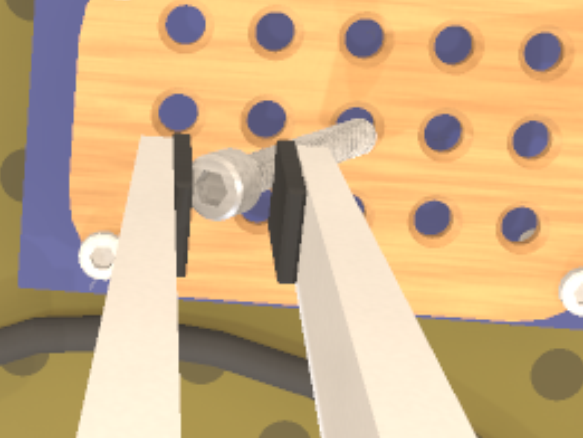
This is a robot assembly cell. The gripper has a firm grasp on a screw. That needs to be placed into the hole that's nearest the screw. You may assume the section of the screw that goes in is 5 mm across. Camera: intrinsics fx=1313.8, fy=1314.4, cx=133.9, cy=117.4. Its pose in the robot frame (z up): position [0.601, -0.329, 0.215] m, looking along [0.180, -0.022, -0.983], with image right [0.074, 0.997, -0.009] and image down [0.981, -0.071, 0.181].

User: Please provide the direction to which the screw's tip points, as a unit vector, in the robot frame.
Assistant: [0.05, 0.57, -0.82]
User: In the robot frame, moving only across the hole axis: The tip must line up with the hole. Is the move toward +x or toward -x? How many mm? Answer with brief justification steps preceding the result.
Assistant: Move to the right ≈ 0.0 mm, along [0.07, 1.00, 0.00]
Move toward the bottom of the picture ≈ -0.2 mm, along [1.00, -0.07, 0.00]
x: 0.0 × 0.07 + -0.2 × 1.0 = -0.2 mm
=> 0.2 mm -x
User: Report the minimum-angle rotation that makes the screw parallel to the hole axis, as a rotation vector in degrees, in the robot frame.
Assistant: [-35, 3, 0]
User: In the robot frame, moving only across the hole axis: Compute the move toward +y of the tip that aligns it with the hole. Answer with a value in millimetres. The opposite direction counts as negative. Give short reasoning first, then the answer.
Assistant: Move to the right ≈ 0.0 mm, along [0.07, 1.00, 0.00]
Move toward the bottom of the picture ≈ -0.2 mm, along [1.00, -0.07, 0.00]
y: 0.0 × 1.0 + -0.2 × -0.07 = 0.0 mm
=> 0.0
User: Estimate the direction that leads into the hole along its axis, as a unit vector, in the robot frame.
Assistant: [0.00, 0.00, -1.00]
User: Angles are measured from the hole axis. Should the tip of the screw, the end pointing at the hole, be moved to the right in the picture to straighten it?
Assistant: No
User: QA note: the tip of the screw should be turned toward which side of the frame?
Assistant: Left
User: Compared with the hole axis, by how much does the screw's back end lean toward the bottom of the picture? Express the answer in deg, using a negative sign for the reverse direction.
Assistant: 0
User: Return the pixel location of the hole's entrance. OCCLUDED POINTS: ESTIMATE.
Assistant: (356, 128)
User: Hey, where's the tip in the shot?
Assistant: (361, 135)
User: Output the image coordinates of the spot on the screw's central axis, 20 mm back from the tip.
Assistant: (290, 160)
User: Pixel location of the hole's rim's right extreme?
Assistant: (376, 128)
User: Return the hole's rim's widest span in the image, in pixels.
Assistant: 40
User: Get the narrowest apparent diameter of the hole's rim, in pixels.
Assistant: 39
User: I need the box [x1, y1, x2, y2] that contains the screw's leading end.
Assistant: [345, 117, 377, 152]
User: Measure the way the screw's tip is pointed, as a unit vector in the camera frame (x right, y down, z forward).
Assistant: [0.58, -0.15, 0.80]
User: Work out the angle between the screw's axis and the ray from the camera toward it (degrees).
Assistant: 27
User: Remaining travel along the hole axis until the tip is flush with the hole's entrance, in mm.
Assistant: Hard to tell from nearly end-on: probably 0 to 11 mm. A side view would help.
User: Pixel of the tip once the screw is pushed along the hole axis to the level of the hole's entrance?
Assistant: (356, 130)
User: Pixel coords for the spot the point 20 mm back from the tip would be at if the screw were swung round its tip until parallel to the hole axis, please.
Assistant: (387, 167)
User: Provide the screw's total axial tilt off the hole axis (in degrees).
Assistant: 35
